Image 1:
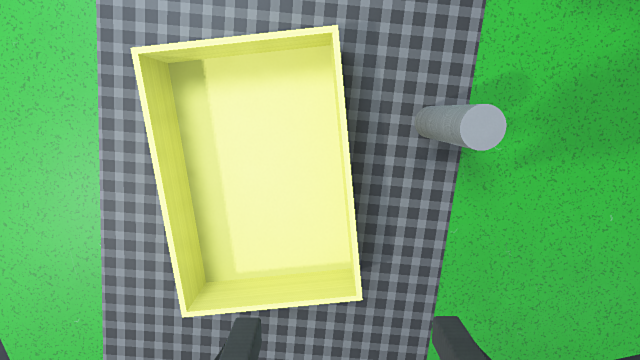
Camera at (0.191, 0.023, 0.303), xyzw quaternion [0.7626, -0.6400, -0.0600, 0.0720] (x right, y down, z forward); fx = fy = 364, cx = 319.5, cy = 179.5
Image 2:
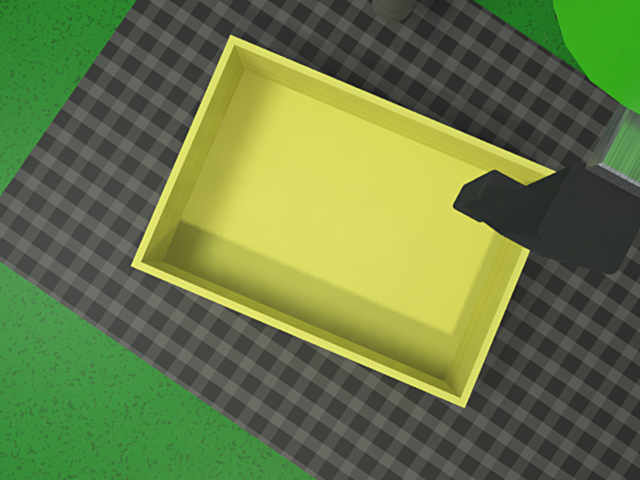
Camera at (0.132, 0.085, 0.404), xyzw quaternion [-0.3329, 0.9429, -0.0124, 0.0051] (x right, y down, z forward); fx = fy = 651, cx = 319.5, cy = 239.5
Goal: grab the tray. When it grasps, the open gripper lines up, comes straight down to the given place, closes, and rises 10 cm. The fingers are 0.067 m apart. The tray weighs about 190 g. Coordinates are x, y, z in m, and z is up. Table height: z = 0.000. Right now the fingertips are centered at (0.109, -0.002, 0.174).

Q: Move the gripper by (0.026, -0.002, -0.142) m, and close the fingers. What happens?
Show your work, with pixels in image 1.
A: Open fingertips: (298, 190) and (385, 189)
Their height above the table: 0.032 m
Way in: clear.
The fingers overlap it by 0.020 m from their tips.
Width at the pads: 0.004 m
Once gripped, the pads press on it head-on.
Weight: about 190 g
Center of mass: (261, 174), 0.068 m horizontally from the middle of where it's gripped
The pads can hold that.
Answer: It's held firmly, and lifts cleanly.

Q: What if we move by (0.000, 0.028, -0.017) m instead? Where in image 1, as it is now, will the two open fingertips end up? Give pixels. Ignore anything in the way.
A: (204, 297) and (357, 296)

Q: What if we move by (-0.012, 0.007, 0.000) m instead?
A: (239, 355) and (407, 354)

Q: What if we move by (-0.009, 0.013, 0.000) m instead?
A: (226, 345) and (395, 344)

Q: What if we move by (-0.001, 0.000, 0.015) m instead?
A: (254, 357) and (444, 356)

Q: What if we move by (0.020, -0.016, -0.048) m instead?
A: (313, 246) and (443, 245)
